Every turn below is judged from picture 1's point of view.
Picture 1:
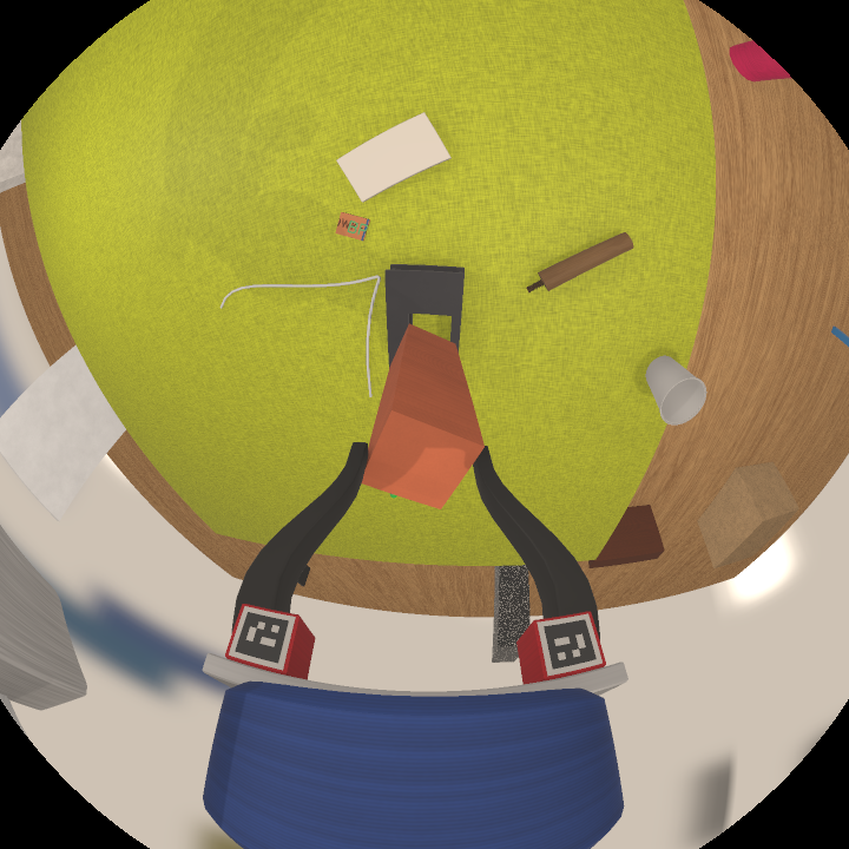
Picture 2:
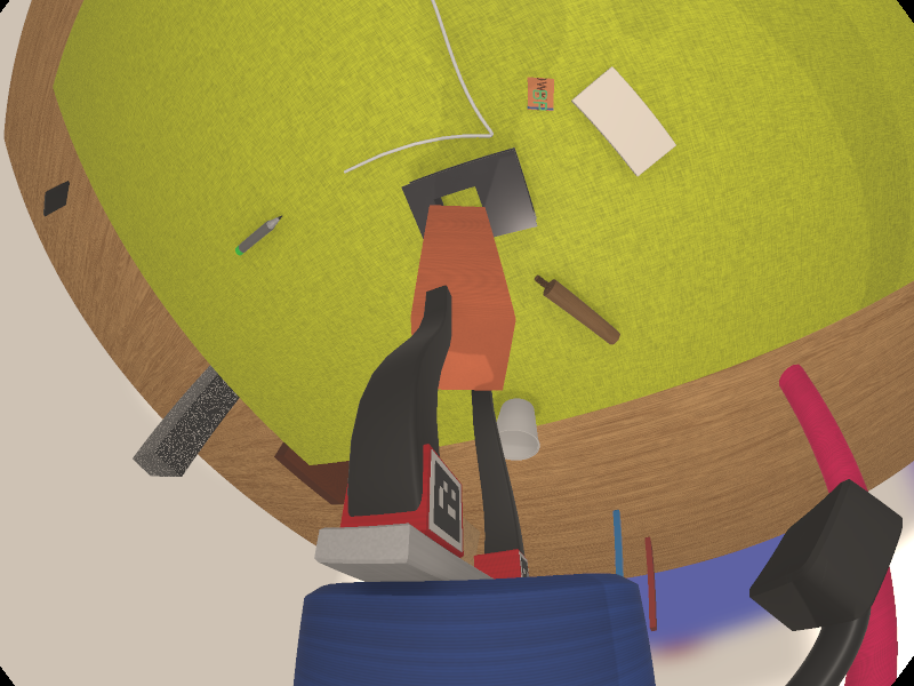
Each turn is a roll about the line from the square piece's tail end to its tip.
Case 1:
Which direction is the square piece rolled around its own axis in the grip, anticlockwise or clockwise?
Clockwise
